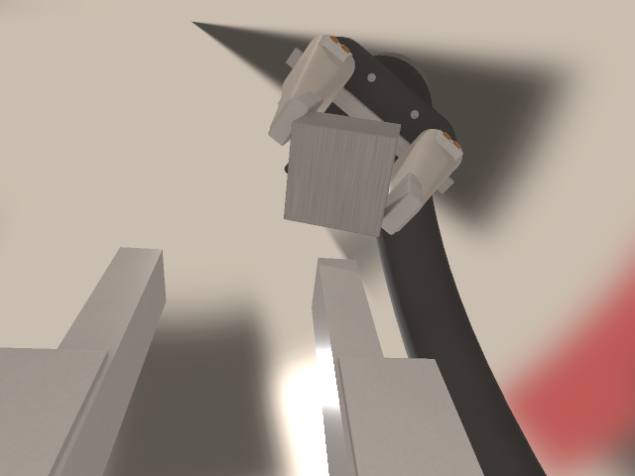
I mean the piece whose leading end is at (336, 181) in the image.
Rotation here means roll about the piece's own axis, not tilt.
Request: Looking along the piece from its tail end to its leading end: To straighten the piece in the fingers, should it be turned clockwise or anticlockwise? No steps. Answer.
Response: anticlockwise
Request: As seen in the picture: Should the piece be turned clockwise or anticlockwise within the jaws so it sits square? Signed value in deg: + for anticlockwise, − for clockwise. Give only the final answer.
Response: -31
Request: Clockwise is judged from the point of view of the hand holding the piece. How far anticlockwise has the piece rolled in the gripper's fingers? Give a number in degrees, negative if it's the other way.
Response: -31
